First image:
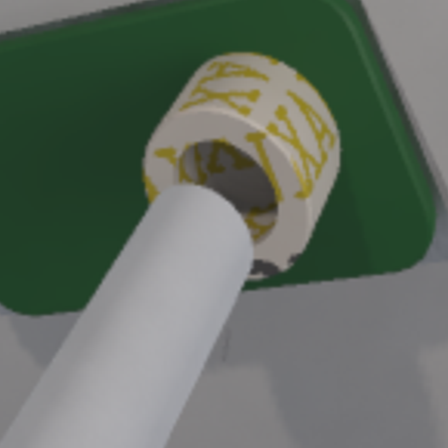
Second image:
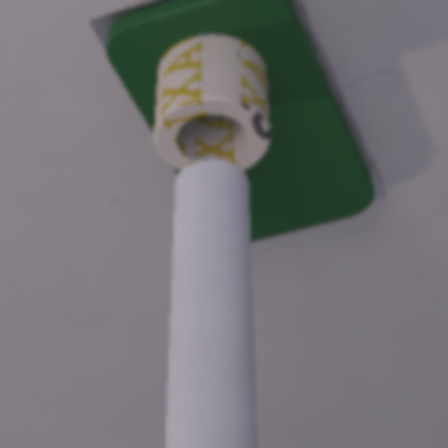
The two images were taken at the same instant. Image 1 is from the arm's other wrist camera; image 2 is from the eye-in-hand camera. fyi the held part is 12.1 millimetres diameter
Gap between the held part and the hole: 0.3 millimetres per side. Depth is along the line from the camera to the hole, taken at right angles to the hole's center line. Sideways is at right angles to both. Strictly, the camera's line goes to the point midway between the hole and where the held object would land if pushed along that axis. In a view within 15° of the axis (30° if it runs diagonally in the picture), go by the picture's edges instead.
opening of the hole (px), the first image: [224, 194]
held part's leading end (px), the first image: [199, 238]
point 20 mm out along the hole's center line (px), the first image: [170, 291]
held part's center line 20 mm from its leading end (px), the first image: [139, 345]
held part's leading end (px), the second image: [212, 184]
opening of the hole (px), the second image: [212, 139]
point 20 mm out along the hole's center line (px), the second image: [212, 239]
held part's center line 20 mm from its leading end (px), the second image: [211, 295]
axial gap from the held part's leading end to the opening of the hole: 9.5 mm
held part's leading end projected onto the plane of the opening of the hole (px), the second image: [212, 139]
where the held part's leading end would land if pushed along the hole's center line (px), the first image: [224, 194]
